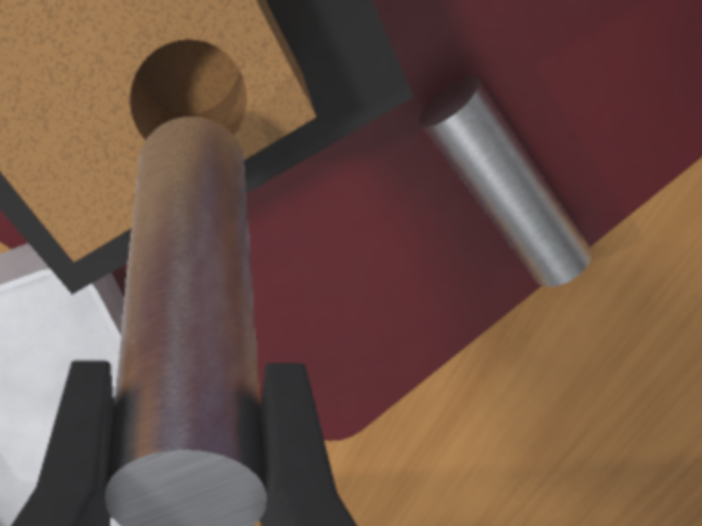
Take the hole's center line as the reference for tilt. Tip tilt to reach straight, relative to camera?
7° away from the camera.
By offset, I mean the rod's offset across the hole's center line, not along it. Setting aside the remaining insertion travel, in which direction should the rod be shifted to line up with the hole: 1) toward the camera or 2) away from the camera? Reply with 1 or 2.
1
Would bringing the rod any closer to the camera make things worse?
No
